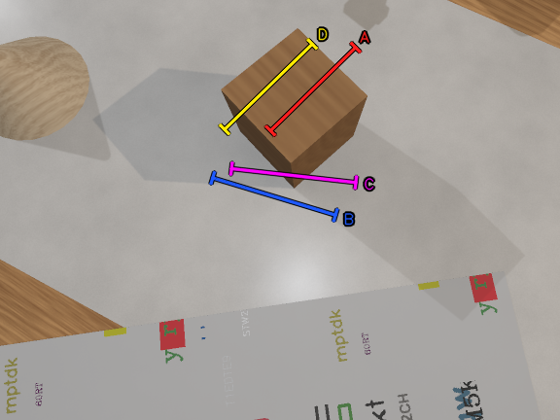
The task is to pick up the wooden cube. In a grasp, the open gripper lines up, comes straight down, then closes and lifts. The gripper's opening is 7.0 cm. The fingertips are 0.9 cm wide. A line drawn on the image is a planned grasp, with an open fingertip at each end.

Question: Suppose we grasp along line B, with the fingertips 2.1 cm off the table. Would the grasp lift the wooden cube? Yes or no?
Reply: No
